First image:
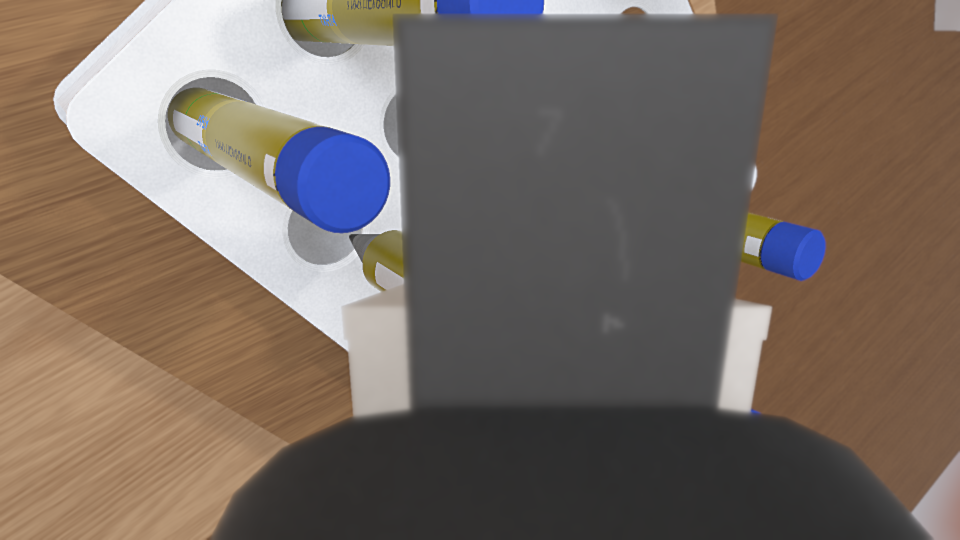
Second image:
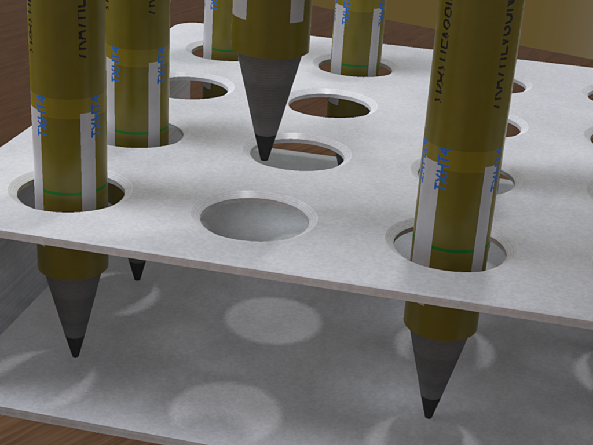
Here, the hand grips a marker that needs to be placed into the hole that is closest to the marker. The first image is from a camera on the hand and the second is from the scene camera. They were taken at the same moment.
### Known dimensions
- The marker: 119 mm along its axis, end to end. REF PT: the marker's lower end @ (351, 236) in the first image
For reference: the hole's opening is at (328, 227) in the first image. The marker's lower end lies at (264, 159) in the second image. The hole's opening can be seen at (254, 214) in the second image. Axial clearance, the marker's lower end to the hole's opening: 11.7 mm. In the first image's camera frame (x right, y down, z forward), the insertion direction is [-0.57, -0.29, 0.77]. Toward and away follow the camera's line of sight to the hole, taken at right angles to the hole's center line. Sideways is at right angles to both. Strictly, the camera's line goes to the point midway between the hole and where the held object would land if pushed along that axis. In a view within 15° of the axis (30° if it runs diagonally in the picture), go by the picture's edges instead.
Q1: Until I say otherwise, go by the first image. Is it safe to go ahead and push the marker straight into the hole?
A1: Yes. It's lined up and straight, so guide it straight in.

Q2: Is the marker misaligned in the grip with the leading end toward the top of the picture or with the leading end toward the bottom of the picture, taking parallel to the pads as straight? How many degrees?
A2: 0.0°
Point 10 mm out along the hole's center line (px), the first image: (342, 236)
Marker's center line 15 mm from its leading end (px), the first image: (376, 251)
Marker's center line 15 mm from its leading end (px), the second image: (267, 88)
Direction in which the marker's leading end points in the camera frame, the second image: [-0.06, 0.91, 0.40]
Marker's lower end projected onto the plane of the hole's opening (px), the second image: (261, 212)
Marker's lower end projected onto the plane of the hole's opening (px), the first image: (334, 226)

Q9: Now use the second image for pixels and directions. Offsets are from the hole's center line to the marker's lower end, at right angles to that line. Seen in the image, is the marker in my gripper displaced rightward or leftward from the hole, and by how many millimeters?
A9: Rightward, 1.4 mm

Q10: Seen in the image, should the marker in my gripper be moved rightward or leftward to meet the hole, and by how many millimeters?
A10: Leftward, 1.4 mm
